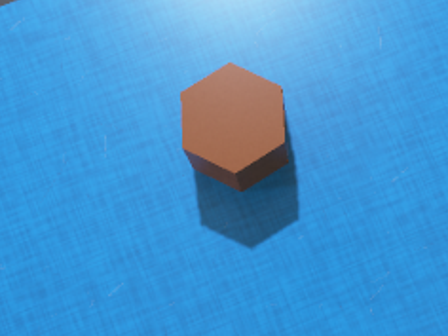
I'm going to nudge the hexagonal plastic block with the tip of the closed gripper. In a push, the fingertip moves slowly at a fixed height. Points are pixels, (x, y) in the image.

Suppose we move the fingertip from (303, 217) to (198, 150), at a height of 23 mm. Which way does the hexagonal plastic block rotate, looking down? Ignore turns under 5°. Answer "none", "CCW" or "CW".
CW

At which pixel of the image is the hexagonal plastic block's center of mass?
(236, 128)
